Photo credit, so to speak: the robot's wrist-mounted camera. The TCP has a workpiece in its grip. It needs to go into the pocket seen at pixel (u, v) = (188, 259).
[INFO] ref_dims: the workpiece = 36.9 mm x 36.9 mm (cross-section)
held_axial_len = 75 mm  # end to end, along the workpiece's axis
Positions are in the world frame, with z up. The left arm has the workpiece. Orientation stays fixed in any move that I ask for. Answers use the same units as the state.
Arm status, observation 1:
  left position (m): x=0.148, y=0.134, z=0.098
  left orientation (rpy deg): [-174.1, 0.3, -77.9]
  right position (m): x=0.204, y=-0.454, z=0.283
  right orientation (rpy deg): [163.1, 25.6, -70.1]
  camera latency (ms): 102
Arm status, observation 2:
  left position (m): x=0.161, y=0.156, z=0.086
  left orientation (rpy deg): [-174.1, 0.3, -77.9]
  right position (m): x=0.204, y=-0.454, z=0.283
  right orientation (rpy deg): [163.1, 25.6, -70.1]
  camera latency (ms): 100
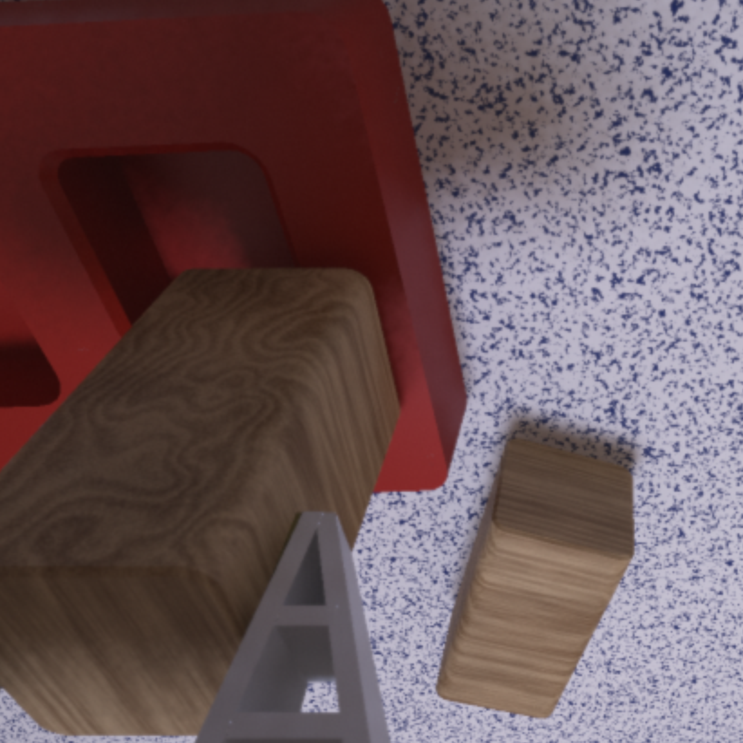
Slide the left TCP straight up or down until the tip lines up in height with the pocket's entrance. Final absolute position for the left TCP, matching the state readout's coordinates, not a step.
x=0.161, y=0.156, z=0.084
